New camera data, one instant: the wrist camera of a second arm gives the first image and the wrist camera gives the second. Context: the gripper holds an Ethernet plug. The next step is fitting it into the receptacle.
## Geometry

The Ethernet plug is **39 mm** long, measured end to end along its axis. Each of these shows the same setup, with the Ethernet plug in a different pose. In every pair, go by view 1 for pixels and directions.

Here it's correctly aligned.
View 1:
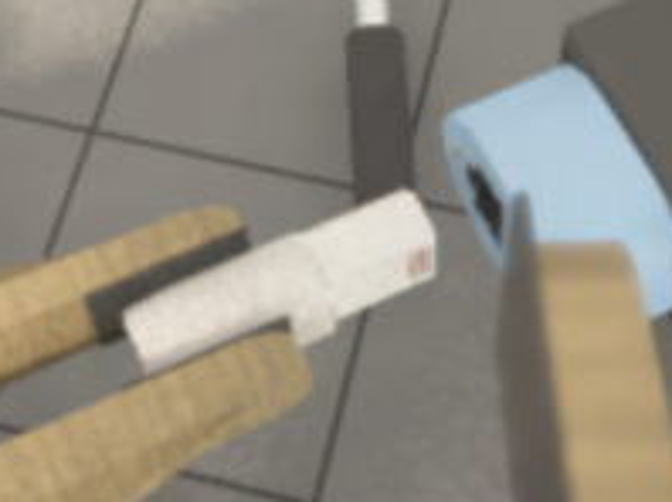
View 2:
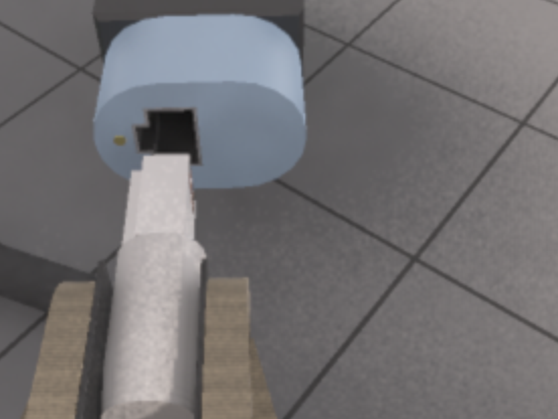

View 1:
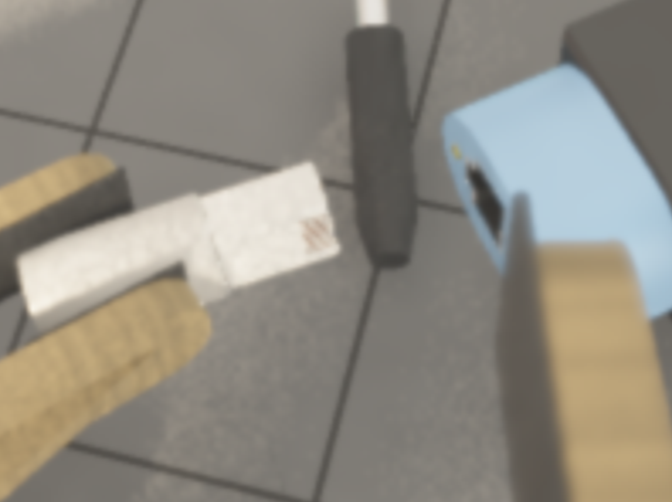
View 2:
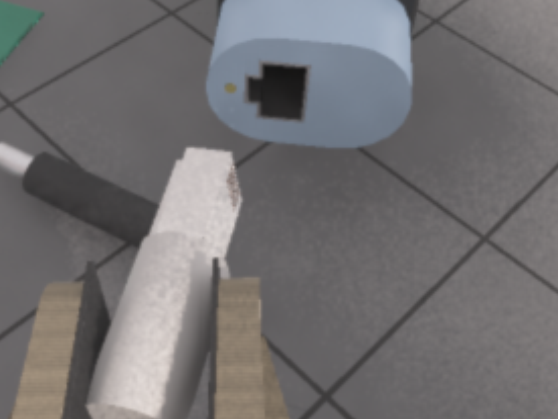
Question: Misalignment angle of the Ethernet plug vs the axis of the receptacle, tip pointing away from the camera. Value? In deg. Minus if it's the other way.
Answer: -6

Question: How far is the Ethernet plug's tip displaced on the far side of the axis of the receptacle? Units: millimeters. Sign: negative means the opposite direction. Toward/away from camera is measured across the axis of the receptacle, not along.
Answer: 3.0

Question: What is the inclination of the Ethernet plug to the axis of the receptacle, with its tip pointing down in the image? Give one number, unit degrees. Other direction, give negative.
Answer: 5

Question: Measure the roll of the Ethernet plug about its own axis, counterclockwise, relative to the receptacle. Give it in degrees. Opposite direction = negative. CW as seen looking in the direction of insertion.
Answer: 9

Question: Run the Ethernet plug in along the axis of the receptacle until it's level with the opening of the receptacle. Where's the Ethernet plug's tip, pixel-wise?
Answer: (458, 150)

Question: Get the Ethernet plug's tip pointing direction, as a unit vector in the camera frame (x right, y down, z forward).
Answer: [0.95, -0.30, 0.05]

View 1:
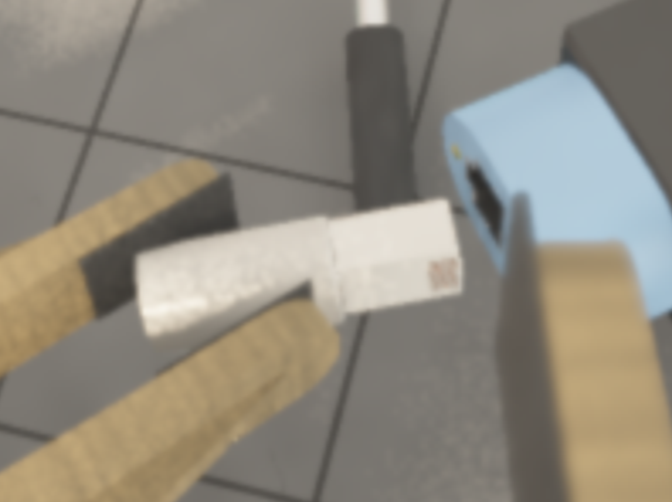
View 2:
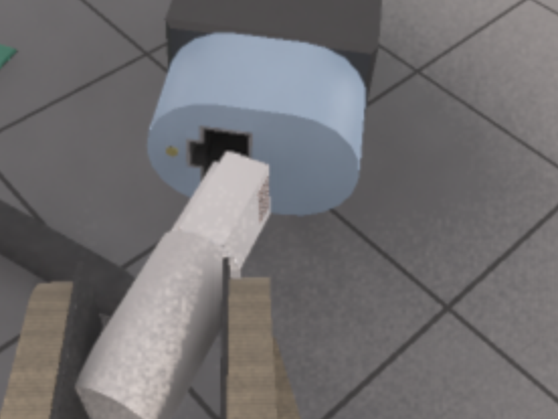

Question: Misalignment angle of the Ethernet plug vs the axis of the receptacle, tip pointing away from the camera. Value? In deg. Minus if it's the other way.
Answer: -9

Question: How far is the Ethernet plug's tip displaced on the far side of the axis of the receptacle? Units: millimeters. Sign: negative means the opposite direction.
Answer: -5.2

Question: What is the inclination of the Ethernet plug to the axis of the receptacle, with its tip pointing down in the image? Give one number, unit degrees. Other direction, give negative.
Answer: 13

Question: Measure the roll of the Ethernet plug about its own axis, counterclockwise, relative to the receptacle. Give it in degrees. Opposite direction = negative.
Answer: 3

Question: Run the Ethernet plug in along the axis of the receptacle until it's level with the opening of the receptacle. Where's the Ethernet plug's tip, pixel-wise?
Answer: (507, 224)

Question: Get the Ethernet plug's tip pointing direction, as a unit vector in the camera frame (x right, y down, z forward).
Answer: [0.98, -0.19, -0.03]

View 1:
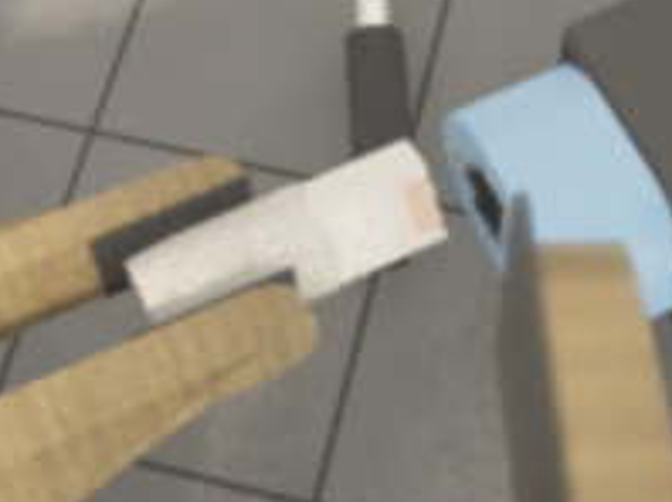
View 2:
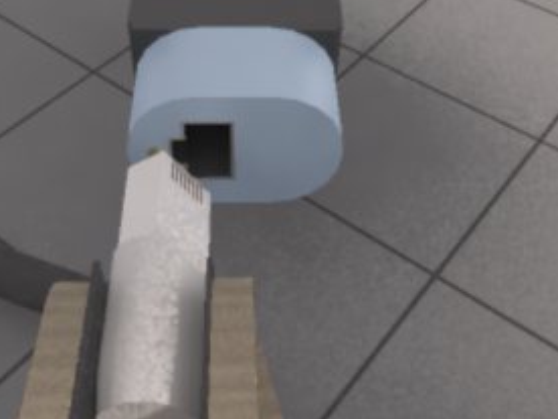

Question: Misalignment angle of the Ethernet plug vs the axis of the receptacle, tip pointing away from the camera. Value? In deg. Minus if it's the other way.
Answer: 0

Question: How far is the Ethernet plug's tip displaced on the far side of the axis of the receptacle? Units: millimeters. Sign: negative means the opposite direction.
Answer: 2.2

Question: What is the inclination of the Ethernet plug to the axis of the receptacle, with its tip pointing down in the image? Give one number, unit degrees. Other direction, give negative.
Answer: 0

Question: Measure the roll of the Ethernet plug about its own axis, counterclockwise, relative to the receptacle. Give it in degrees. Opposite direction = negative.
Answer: 34

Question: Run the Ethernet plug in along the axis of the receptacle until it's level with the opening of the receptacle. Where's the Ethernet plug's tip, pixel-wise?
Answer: (468, 169)

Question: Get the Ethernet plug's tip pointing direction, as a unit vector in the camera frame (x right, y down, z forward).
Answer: [0.91, -0.37, 0.17]

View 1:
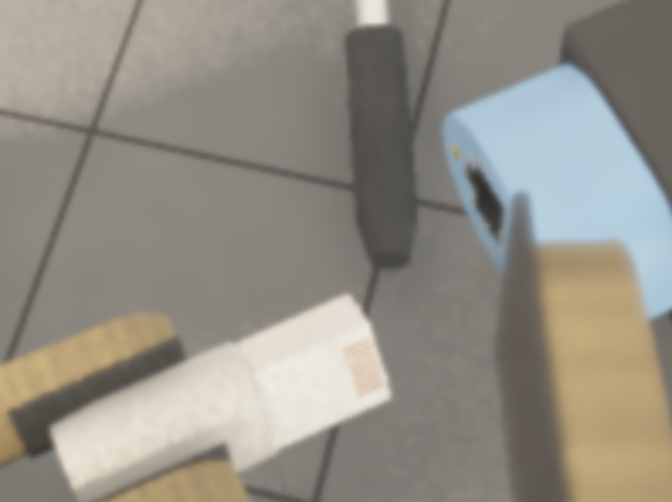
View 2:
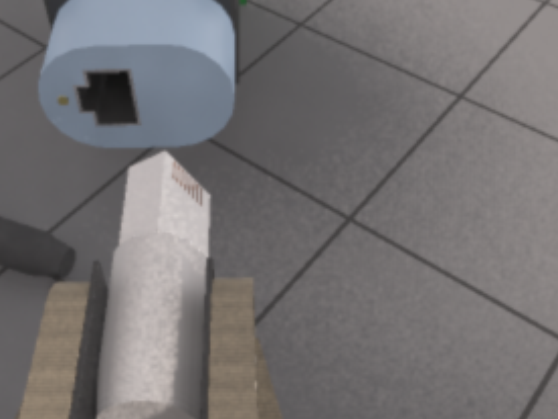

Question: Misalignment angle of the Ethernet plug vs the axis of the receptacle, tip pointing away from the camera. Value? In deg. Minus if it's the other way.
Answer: 0

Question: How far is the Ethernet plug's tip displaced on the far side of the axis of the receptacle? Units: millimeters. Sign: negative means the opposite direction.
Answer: -7.1

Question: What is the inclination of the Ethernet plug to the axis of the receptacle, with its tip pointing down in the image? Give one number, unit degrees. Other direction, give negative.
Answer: 0

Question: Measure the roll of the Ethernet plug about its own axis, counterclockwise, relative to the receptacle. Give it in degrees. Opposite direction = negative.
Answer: 30

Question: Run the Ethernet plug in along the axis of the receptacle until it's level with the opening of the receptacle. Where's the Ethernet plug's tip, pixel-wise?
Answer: (533, 271)

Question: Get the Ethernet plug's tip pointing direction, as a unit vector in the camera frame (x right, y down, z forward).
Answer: [0.91, -0.37, 0.17]
